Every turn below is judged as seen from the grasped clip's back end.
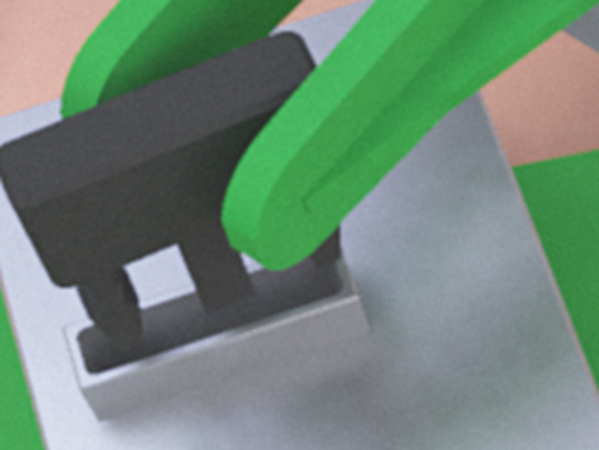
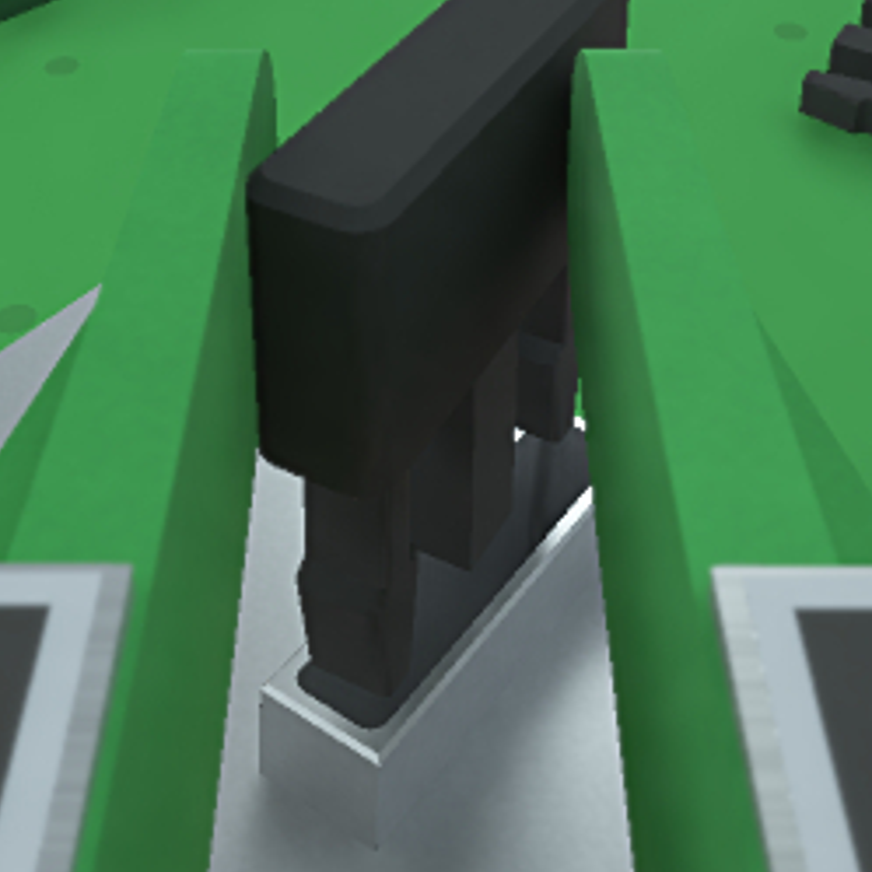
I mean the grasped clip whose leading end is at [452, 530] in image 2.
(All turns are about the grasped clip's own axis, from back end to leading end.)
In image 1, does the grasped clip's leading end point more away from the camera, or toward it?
Away
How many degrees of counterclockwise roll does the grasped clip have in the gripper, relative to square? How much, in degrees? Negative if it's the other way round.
-28.4
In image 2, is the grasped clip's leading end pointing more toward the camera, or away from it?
Away
